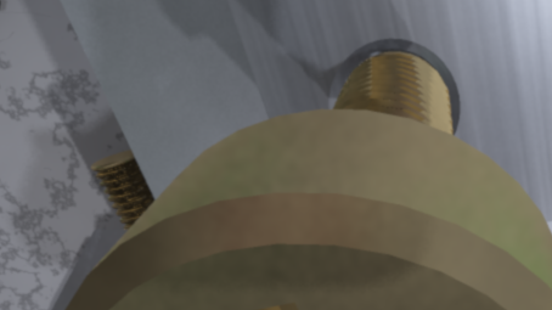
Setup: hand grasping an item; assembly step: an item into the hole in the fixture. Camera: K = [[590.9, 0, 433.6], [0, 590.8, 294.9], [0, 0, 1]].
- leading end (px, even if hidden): [396, 107]
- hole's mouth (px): [394, 109]
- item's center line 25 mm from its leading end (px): [386, 159]
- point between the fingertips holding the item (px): [364, 266]
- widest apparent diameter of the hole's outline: 114 px
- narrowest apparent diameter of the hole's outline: 109 px
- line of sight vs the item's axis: 17°
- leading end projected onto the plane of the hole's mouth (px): [397, 99]
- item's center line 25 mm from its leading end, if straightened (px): [389, 146]
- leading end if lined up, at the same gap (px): [393, 117]
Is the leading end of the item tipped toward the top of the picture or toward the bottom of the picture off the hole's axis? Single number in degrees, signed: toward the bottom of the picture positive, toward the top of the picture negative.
-4
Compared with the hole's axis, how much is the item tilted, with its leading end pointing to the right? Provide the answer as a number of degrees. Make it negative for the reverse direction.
1
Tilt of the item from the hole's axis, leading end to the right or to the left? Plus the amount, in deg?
1° right
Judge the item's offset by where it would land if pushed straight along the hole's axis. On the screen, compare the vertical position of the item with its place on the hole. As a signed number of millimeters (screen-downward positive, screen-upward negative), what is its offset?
-1.8 mm
